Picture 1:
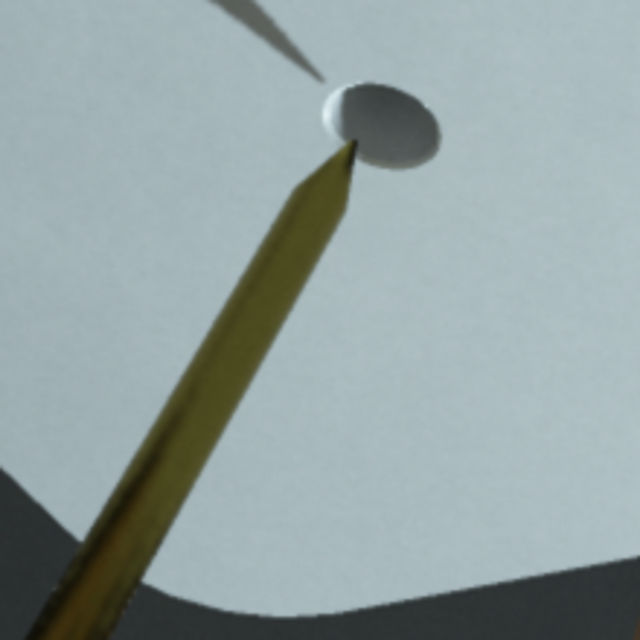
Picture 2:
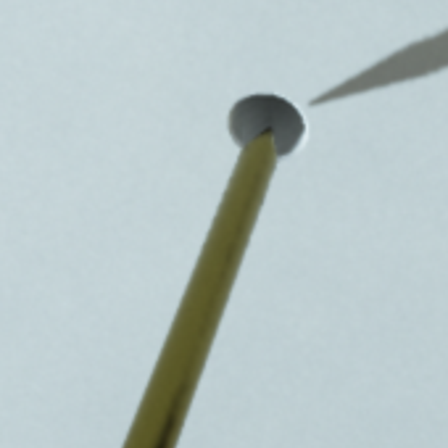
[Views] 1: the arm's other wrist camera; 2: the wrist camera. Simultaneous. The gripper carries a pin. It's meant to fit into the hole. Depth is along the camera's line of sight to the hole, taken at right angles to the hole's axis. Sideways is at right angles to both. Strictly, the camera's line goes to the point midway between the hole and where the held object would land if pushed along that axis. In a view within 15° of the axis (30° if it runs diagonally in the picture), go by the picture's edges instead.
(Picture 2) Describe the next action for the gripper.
Tilt the pin's tail end 3° to the right, pivoting on its leading end. Then slide it straight in.
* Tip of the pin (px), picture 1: (353, 142)
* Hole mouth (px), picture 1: (382, 127)
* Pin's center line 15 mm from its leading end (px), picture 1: (213, 386)
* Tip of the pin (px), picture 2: (269, 129)
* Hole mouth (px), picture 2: (267, 127)
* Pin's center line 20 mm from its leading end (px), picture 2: (207, 294)
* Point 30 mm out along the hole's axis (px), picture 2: (193, 414)
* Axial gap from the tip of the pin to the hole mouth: 1.5 mm
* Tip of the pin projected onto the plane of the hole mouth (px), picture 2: (272, 118)
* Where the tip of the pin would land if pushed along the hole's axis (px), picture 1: (365, 121)

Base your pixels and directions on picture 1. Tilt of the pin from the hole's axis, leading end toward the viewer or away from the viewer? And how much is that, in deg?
4° toward
